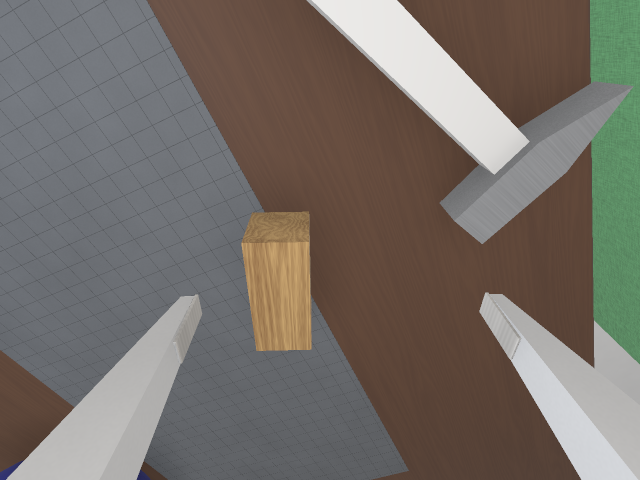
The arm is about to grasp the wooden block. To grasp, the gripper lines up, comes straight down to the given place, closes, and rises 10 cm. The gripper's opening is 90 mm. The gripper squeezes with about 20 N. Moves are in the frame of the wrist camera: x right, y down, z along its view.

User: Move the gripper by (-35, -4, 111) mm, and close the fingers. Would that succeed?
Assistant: Yes
